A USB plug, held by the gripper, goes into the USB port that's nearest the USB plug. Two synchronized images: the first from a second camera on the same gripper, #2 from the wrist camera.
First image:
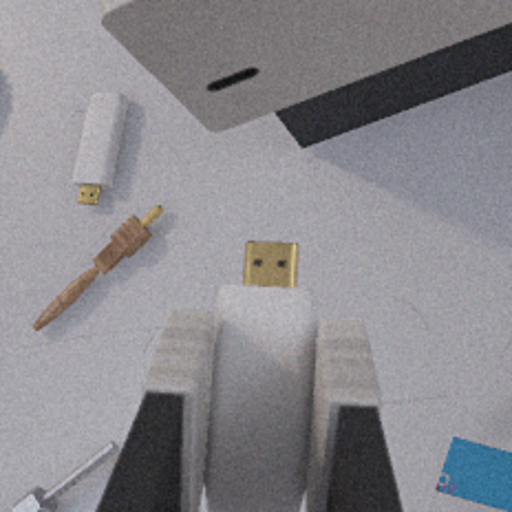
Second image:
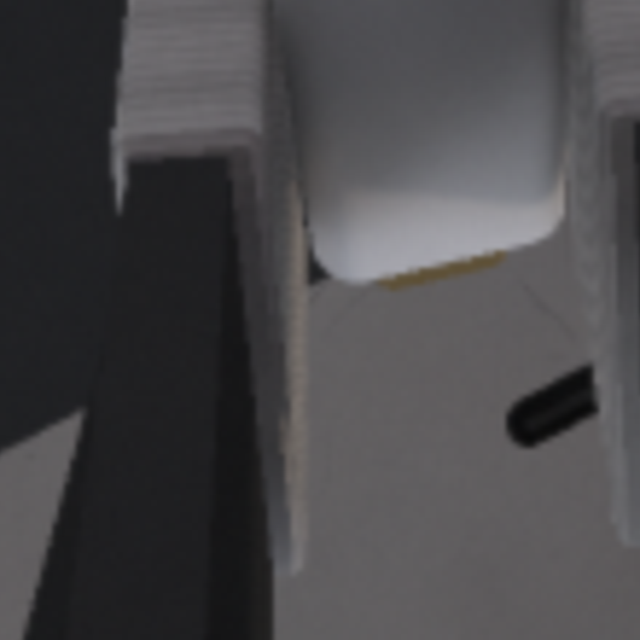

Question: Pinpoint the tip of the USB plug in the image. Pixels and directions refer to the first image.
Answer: (272, 242)
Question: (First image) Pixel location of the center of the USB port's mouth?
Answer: (232, 79)
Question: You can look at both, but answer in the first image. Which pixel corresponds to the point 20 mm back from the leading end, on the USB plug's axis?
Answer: (263, 375)
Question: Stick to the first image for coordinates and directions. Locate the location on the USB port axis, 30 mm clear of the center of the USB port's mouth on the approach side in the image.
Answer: (278, 253)
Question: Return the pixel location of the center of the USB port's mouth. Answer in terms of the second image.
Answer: (565, 402)
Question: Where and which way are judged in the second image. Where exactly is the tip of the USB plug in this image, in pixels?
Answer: (440, 260)
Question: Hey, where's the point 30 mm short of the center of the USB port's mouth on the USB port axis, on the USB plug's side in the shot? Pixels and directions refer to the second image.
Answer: (427, 327)
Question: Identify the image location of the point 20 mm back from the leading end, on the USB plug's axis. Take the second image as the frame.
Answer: (429, 111)
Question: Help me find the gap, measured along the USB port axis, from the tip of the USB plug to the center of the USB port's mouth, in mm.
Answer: 26.7 mm
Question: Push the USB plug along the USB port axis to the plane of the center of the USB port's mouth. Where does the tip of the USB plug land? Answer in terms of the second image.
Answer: (560, 335)
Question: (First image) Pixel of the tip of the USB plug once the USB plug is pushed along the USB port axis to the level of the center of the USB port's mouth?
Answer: (233, 93)
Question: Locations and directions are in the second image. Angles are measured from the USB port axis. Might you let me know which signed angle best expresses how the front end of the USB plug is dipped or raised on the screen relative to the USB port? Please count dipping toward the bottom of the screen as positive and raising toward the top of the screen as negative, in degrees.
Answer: +19°
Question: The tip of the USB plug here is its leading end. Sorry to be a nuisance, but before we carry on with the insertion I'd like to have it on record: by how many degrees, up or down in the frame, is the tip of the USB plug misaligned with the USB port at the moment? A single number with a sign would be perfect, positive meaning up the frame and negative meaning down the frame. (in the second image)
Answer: -19°
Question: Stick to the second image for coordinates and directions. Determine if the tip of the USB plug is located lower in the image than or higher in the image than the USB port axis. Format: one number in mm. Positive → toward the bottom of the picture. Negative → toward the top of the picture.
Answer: -3.7
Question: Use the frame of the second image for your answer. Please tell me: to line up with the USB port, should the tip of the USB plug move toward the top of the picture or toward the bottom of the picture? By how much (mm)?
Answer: down, 3.7 mm
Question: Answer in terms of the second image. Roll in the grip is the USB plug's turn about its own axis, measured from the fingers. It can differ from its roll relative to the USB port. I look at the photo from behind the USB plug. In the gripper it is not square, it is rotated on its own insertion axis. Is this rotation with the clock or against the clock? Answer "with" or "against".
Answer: against
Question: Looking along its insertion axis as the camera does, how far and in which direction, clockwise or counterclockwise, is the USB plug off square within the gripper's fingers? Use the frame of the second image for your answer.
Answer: It's 9° counterclockwise off square in the fingers.
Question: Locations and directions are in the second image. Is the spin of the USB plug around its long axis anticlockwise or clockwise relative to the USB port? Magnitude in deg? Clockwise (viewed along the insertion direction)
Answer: clockwise, 9°
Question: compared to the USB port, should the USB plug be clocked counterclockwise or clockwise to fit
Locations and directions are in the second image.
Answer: counterclockwise
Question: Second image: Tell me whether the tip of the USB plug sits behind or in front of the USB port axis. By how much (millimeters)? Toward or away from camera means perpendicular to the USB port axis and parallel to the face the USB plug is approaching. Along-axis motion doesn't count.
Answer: behind, 2.5 mm
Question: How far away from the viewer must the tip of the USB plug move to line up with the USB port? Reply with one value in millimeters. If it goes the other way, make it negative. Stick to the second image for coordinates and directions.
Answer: -2.5
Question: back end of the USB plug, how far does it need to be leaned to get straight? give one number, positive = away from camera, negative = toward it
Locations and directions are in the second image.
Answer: +8°
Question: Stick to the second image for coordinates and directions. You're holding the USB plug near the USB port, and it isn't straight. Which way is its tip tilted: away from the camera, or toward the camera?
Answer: away
